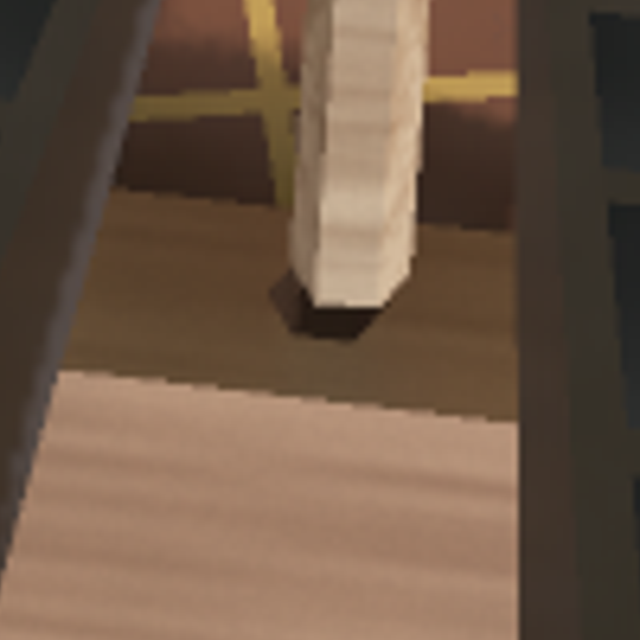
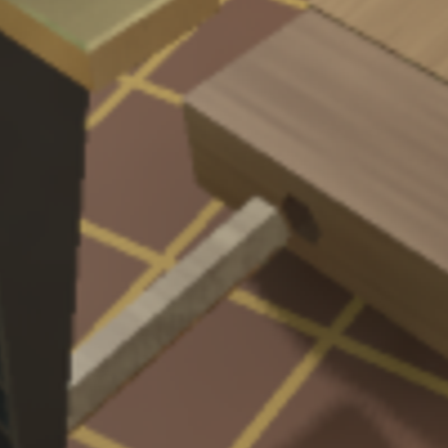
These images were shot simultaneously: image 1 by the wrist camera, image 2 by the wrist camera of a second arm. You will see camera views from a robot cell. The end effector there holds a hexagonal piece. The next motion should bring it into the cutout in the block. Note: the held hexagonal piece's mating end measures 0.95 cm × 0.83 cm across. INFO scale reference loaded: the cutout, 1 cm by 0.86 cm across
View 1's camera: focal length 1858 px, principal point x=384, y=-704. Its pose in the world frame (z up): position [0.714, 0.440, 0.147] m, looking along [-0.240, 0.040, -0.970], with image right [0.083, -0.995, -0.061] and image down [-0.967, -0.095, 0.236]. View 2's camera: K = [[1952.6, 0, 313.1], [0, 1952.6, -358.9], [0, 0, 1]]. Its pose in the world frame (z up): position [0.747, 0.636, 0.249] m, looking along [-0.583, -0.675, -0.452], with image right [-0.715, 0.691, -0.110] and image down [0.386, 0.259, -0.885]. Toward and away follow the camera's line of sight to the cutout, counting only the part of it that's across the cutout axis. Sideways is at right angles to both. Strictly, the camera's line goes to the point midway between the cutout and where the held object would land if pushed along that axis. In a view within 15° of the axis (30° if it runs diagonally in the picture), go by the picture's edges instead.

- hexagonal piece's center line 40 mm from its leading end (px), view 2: x=84, y=383
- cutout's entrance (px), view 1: x=327, y=297
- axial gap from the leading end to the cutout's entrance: 5.1 mm
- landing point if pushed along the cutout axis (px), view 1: x=344, y=321
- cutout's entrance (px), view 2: x=301, y=219
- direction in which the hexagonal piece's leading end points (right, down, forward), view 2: [0.69, -0.44, 0.57]
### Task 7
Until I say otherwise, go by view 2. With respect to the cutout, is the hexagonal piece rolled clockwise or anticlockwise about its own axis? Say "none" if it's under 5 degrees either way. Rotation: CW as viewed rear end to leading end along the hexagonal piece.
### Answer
none
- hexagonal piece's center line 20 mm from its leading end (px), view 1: x=365, y=40
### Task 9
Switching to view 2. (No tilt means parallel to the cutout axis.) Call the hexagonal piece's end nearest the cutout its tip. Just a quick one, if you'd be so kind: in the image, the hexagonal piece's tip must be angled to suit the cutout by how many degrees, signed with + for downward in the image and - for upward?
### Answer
+3°
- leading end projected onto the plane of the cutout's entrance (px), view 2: x=292, y=204
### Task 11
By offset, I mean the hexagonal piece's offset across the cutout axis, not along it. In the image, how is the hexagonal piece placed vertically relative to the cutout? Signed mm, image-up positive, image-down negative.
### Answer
+2.7 mm
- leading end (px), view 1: x=349, y=268
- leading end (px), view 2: x=270, y=221
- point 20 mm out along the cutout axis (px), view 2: x=210, y=289
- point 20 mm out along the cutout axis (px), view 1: x=346, y=84
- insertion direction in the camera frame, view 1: [-0.08, 0.97, 0.24]
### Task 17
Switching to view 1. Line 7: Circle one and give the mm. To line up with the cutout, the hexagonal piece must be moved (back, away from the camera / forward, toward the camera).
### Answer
Back, away from the camera, 2.3 mm
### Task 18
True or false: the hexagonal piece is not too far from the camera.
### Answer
True
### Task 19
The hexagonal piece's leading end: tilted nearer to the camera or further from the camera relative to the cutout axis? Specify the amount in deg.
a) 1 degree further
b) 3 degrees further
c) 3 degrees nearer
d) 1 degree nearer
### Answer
c
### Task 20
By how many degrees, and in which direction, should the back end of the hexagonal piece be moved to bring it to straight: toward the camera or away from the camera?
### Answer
3°, toward the camera
